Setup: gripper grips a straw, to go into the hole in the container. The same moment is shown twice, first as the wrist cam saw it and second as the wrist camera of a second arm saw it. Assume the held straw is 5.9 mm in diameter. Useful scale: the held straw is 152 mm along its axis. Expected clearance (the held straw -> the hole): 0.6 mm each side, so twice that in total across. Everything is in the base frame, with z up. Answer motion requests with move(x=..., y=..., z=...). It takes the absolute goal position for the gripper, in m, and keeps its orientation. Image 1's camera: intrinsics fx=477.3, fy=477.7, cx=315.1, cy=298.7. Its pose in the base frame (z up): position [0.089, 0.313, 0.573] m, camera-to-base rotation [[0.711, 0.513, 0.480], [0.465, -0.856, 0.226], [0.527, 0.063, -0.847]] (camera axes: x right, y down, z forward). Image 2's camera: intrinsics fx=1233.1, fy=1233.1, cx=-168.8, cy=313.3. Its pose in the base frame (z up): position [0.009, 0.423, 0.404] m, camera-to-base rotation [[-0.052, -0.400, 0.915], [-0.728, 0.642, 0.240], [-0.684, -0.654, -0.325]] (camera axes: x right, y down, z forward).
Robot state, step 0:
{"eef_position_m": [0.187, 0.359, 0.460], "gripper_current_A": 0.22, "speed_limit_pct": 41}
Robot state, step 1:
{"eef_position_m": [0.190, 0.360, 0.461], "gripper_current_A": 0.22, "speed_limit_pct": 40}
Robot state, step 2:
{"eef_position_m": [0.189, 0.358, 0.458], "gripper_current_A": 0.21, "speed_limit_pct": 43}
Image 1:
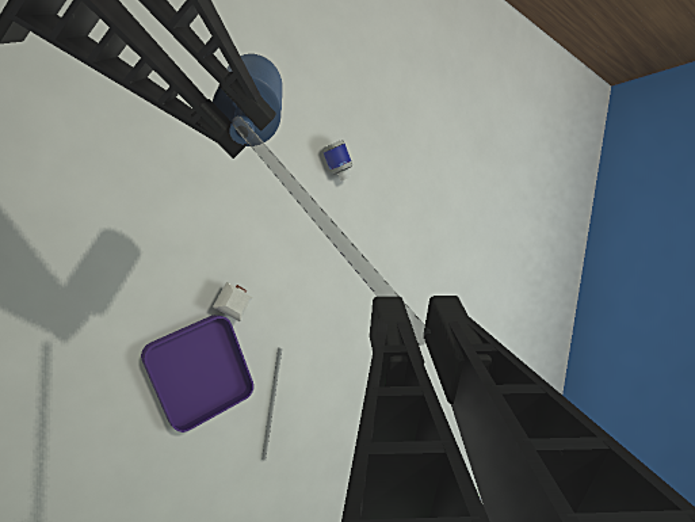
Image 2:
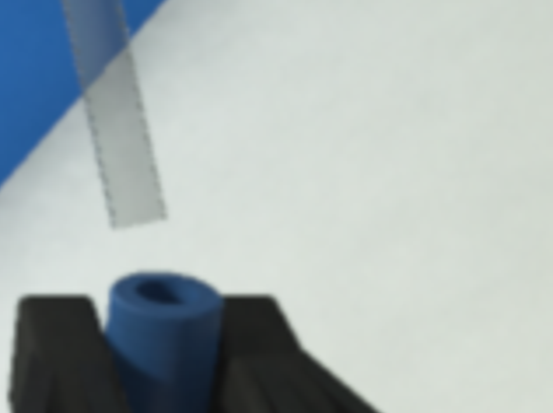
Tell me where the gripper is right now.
[0.189, 0.358, 0.458]

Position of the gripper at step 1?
[0.190, 0.360, 0.461]
